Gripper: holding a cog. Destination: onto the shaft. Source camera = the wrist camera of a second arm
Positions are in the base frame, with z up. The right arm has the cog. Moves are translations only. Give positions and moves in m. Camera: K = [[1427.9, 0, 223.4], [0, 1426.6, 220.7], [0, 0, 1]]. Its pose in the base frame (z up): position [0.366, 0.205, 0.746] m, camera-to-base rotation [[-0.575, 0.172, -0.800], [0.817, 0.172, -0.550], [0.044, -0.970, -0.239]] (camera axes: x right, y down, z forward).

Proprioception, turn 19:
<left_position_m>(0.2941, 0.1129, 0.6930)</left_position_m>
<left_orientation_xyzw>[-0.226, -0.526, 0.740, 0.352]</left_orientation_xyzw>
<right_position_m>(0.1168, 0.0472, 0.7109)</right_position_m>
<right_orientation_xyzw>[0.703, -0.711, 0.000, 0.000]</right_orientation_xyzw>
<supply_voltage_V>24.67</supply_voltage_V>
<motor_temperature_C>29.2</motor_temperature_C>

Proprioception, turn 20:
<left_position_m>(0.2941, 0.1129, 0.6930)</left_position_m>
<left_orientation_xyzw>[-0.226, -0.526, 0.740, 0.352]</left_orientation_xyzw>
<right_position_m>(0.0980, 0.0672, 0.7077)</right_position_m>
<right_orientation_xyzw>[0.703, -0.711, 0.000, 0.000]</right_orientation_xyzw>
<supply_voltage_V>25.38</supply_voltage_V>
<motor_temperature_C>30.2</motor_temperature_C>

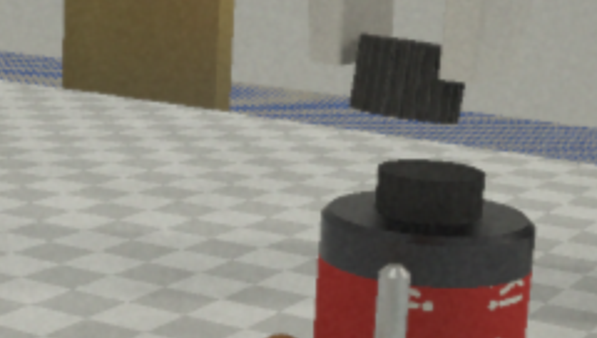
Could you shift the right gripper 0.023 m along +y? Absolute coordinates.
(0.0980, 0.0902, 0.7077)
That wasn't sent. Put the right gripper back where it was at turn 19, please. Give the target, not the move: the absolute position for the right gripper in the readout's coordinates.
(0.1168, 0.0472, 0.7109)
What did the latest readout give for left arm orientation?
[-0.226, -0.526, 0.740, 0.352]
